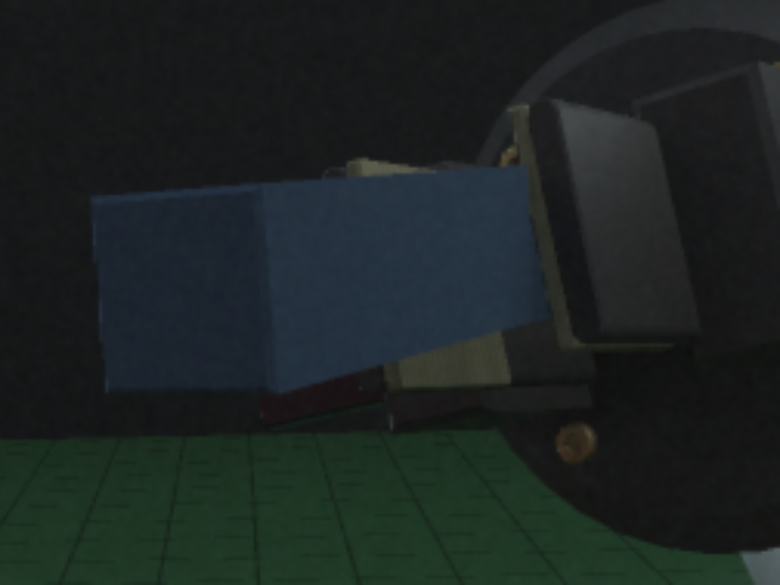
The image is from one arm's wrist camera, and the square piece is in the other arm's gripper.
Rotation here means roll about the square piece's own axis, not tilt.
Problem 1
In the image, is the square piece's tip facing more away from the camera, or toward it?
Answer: toward

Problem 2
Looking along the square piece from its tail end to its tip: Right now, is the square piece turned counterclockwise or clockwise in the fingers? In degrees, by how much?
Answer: counterclockwise, 12°
